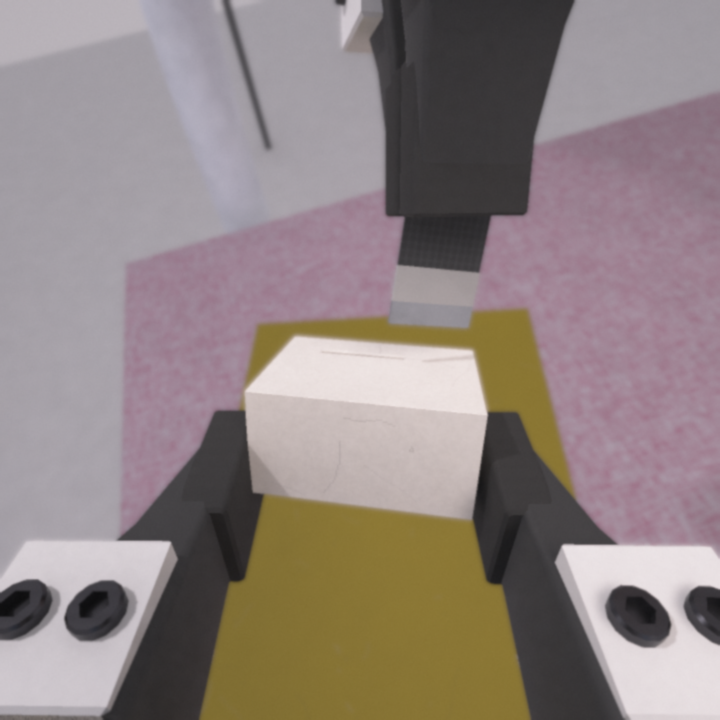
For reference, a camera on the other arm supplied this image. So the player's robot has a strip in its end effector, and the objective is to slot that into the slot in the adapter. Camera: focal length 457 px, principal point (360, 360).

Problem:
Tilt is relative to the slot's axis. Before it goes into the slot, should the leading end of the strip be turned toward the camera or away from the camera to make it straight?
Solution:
away
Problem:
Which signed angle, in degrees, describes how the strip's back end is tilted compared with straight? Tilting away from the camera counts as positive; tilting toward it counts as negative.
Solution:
+2°
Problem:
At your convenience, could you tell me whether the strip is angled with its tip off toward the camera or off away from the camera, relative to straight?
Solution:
Toward
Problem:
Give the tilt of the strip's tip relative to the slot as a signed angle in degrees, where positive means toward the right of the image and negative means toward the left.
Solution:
-5°
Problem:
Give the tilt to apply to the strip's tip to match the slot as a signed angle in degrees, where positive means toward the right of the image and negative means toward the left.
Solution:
+5°
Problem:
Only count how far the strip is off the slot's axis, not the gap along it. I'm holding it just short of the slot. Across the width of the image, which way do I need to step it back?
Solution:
To the left.
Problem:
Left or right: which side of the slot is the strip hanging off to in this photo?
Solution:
right
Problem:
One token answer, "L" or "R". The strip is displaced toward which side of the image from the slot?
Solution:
R
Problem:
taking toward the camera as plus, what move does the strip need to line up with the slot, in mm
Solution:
-2.5 mm
